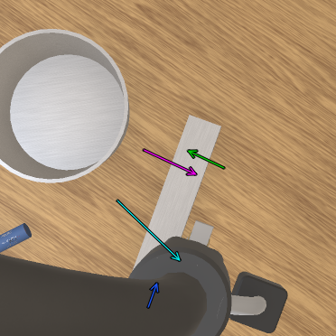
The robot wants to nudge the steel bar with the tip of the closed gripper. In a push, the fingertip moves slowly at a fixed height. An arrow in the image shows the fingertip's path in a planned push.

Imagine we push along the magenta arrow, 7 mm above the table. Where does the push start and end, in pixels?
From (143, 149) to (195, 174)

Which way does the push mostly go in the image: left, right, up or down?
right

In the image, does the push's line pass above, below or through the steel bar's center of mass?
Above it

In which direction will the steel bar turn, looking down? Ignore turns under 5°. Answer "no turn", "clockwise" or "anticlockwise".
clockwise
